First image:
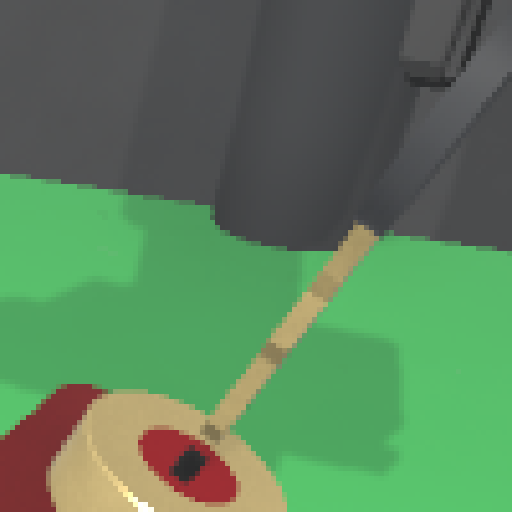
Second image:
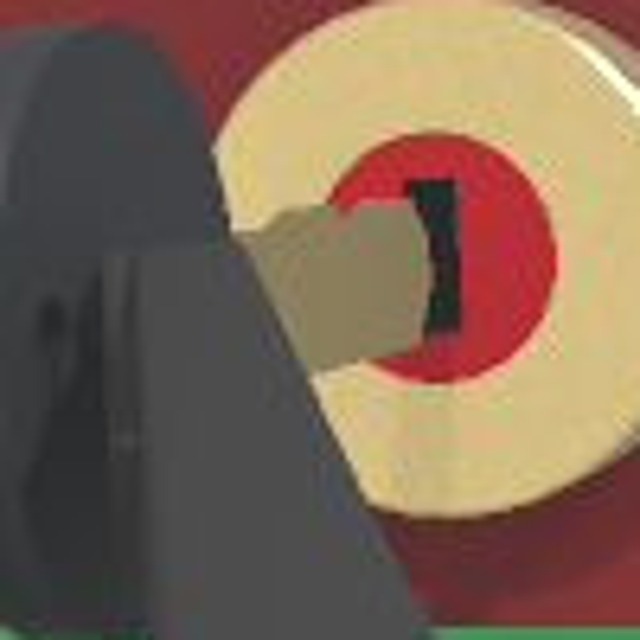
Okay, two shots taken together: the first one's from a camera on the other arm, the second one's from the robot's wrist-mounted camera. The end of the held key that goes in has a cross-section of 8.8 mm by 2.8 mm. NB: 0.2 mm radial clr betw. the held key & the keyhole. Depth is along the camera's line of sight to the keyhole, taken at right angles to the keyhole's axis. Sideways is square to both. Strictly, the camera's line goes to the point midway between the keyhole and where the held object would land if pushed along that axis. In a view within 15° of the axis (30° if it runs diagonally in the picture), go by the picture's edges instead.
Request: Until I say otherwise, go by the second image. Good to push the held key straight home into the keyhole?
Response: Yes. It's lined up and straight, so push it straight in.
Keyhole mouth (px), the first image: [188, 465]
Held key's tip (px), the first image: [211, 434]
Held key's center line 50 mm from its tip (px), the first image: [486, 77]
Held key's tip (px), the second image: [407, 263]
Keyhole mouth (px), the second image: [433, 257]
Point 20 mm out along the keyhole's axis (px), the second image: [323, 282]
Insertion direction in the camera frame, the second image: [0.37, -0.06, 0.93]
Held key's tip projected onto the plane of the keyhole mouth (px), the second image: [434, 257]
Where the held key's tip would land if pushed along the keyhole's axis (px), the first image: [188, 465]
